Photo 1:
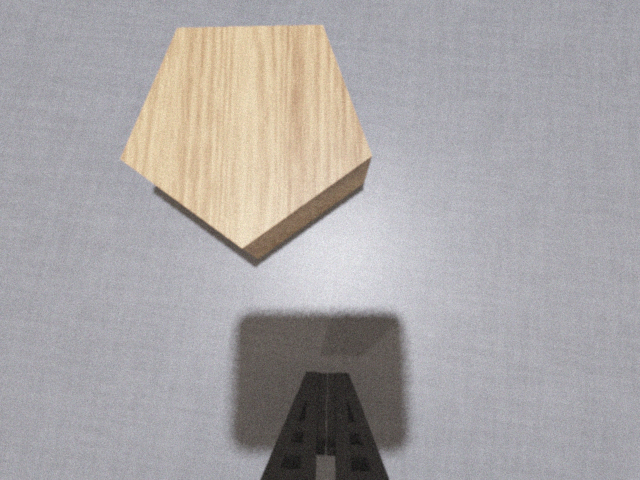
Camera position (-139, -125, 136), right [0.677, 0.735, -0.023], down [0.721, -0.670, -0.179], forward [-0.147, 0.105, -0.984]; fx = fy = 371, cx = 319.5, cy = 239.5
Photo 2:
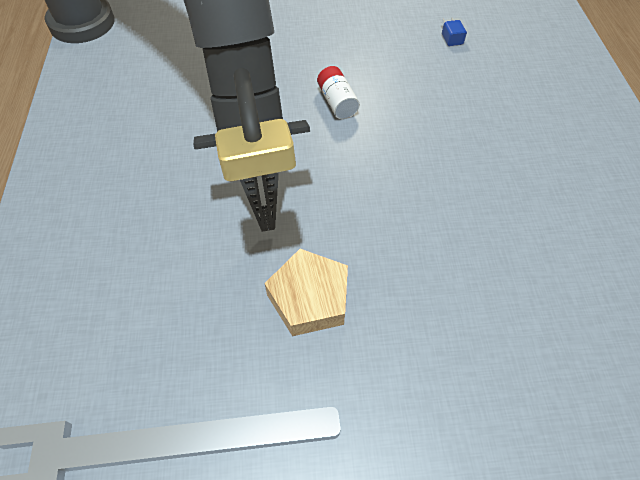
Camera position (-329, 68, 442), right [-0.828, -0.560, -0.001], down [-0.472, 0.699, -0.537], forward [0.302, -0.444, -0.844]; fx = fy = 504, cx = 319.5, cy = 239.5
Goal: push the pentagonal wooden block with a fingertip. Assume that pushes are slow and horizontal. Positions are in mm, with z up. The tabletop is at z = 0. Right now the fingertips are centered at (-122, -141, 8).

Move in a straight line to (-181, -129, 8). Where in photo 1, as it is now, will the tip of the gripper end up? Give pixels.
(240, 226)

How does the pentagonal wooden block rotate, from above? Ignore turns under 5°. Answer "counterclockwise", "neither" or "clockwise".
clockwise

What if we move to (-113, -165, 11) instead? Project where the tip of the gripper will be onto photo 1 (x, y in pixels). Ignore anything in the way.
(292, 457)

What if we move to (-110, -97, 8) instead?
(450, 314)

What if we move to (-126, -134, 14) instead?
(336, 355)
